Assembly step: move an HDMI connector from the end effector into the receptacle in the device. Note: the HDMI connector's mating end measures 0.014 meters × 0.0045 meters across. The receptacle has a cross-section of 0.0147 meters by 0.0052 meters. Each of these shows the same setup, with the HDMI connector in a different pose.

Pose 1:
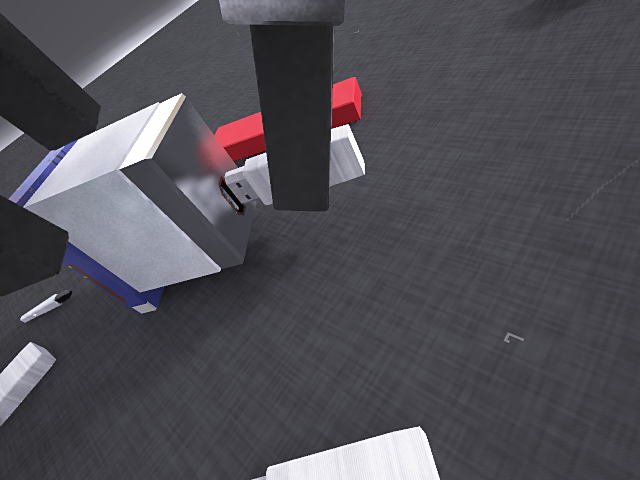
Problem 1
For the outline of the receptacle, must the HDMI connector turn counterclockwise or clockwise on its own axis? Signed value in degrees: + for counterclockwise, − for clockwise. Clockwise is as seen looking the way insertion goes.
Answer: 0.0
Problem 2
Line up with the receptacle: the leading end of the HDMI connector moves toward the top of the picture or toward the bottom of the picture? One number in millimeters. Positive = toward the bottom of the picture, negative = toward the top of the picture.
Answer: 2.4
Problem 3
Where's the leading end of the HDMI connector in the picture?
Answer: [234, 190]
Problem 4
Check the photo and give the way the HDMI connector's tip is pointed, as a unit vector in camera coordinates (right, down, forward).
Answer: [-0.92, 0.23, 0.33]

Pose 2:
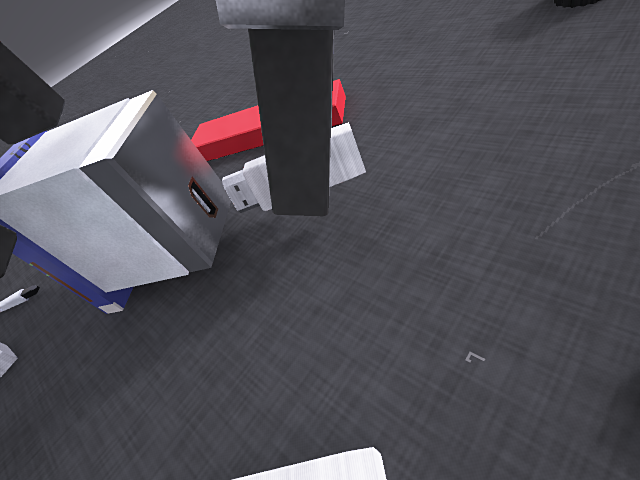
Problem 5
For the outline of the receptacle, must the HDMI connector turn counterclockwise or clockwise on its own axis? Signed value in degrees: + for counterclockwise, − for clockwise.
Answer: 12.2
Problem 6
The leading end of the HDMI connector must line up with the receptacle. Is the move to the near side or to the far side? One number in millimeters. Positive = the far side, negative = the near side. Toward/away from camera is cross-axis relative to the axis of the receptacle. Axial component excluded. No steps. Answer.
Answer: -0.8
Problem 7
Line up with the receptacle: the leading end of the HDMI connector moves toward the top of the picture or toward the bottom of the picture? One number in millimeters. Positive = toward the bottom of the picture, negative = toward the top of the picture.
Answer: -1.7
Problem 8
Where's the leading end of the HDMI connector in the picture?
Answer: [231, 196]
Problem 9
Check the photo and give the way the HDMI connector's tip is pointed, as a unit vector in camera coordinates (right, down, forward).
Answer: [-0.93, 0.33, 0.17]
